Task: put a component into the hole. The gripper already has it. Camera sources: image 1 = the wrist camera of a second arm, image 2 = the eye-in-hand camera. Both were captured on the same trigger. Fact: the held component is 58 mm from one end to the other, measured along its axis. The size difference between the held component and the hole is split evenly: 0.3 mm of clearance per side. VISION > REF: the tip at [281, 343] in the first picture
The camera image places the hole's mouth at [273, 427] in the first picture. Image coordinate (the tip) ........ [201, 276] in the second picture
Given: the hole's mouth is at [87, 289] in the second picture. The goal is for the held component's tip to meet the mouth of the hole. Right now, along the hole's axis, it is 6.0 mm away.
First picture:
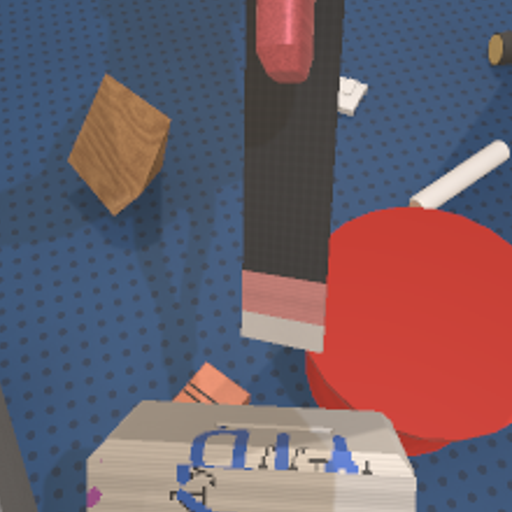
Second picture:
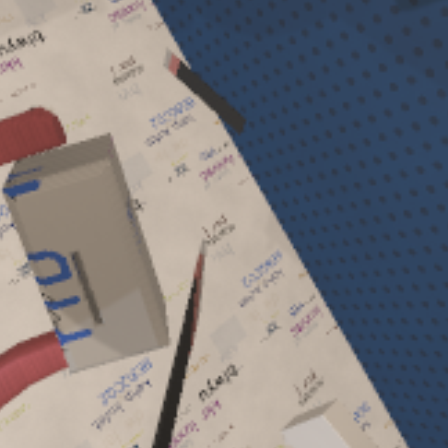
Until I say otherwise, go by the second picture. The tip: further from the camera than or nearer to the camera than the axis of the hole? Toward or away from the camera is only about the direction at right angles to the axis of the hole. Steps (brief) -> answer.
The second picture: tip at [201, 276], hole at [87, 289]
The first picture: tip at [281, 343], hole at [273, 427]
Let g be the gap along the axis, d the offset away from the second picture's camera, and s the offset to the right in the second picture
s ≈ 17.0 mm
In the second picture it looks -3.1 mm out along the axis: 0.47 g + 0.87 d - 0.15 s = -3.1
In the first picture it looks 11.5 mm out along the axis: 0.94 g - 0.09 d + 0.32 s = 11.5
Solving: g = 6.1 mm, d = -3.9 mm
=> Nearer
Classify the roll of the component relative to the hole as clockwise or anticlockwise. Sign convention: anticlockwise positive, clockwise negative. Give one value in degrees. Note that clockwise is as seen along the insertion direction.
-20
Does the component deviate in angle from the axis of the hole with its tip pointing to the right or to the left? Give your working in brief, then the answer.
Tip at [201, 276]
30 mm back along its center line: [165, 430]
If it were straight, that would be at [233, 413]
The difference has a component of 67.9 px to the left
At about 9.75 px/mm, that's 67.9 / 9.75 = 7.0 mm
Its rear end leans asin(7.0 / 30) = 13° that way, so its tip points to the right
=> Right
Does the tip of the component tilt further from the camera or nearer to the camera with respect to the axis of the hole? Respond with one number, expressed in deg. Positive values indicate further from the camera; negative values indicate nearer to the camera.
-4
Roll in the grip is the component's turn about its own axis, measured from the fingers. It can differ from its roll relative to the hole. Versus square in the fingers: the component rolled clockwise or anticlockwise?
Clockwise
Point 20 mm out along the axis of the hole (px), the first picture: [278, 248]
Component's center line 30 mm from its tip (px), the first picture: [289, 122]
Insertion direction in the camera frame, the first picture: [-0.02, 1.00, 0.09]
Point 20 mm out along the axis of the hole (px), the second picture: [79, 366]
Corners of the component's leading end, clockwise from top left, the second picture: [202, 239], [207, 240], [199, 312], [195, 312]
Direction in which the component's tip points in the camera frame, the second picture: [0.18, -0.35, 0.92]
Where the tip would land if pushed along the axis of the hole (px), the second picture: [196, 258]
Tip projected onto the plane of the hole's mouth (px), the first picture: [279, 385]
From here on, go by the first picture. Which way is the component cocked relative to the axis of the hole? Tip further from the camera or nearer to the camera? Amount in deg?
Further, 14 degrees
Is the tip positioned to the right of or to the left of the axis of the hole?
Right
